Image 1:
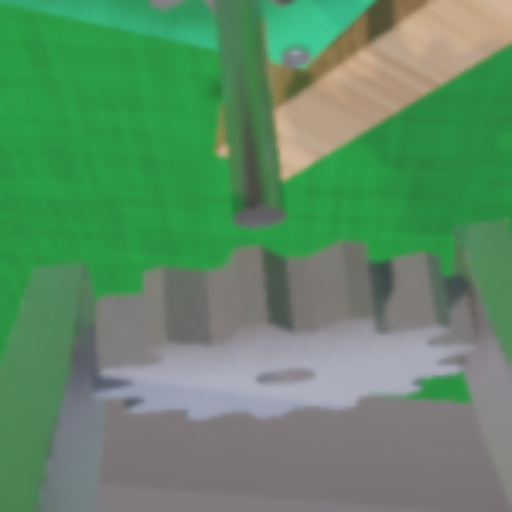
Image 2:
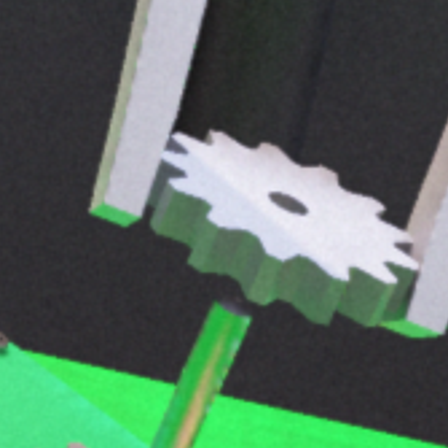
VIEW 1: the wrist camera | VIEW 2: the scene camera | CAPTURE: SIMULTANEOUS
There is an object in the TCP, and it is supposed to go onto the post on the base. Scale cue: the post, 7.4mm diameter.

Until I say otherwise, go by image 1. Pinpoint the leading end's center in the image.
[279, 310]

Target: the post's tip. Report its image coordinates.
[259, 217]

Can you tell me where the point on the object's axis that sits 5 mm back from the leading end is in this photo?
[282, 346]

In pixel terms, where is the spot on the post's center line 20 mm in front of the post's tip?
[273, 358]

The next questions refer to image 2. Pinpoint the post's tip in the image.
[234, 305]

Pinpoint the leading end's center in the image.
[269, 246]

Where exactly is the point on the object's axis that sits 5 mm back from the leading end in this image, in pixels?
[279, 222]

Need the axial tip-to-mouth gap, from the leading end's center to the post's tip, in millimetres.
13.5 mm

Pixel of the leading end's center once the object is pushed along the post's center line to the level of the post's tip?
[241, 309]

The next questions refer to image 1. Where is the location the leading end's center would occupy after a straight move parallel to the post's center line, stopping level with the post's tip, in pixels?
[269, 217]

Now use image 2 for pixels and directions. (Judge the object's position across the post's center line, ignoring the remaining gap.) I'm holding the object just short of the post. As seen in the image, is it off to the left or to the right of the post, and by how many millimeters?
To the right, 1.5 mm

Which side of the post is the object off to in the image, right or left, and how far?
Right, 1.5 mm

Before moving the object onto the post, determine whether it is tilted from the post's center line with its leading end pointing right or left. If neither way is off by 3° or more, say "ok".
ok

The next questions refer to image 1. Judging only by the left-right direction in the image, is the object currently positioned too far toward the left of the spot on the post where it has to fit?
No
